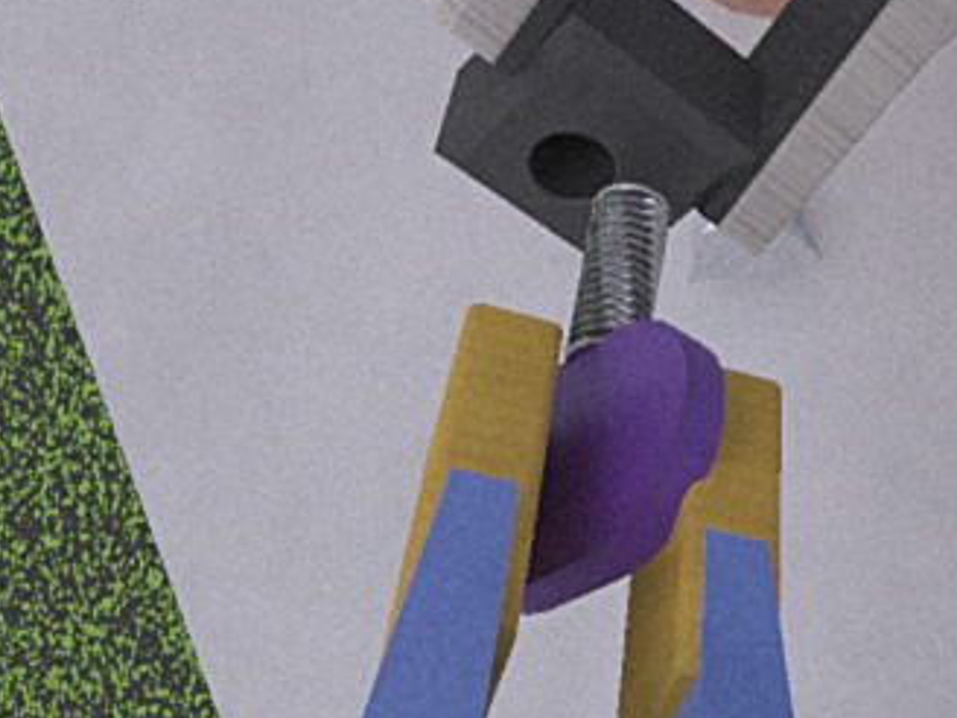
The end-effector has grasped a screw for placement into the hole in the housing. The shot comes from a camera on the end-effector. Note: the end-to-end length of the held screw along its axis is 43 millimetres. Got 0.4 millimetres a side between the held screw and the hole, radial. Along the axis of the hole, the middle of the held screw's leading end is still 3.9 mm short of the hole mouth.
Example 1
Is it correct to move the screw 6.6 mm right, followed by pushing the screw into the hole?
Not yet. That move goes the wrong way. Swing the screw's tail end 11° towards the camera, pivoting on its leading end. Move the screw 6.6 mm left. Then push it straight in.

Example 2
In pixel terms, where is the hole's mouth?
(572, 168)

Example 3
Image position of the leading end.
(633, 206)

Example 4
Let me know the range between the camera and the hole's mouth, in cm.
16.9 cm

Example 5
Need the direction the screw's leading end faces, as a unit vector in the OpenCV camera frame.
[0.08, -0.86, 0.50]

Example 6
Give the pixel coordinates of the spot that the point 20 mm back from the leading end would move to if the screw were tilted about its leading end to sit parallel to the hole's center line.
(609, 347)

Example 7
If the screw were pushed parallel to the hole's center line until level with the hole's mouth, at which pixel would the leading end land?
(637, 181)
